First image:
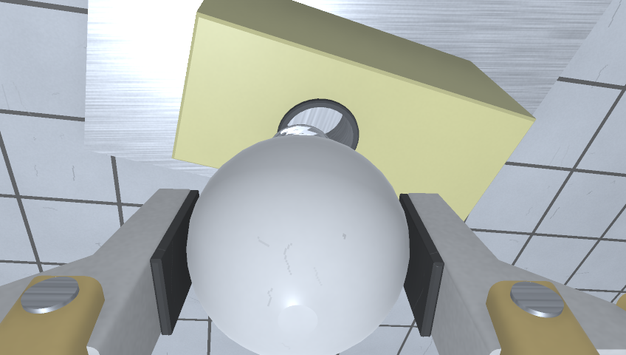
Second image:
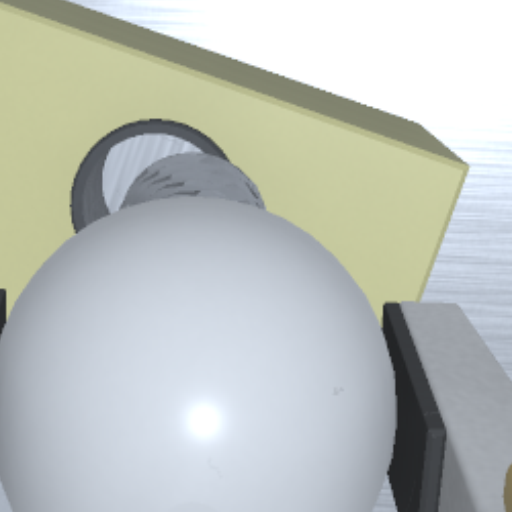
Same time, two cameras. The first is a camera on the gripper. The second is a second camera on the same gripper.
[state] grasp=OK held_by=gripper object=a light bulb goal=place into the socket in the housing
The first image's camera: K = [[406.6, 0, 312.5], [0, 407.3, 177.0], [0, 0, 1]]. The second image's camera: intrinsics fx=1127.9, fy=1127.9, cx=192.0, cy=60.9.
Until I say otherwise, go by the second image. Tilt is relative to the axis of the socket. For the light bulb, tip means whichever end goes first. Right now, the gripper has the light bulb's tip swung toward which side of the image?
Left

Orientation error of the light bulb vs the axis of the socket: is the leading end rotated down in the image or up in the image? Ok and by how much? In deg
11.7° up

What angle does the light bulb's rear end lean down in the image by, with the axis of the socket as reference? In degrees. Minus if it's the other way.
11.7
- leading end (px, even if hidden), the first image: [300, 156]
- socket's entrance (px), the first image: [318, 139]
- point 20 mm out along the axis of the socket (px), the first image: [327, 186]
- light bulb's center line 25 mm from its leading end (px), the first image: [299, 206]
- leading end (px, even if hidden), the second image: [192, 218]
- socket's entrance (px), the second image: [155, 206]
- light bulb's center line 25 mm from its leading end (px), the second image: [192, 326]
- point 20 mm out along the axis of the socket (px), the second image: [137, 243]
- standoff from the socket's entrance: 8 mm
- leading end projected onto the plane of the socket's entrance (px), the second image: [196, 205]
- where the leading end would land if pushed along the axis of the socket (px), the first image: [299, 140]
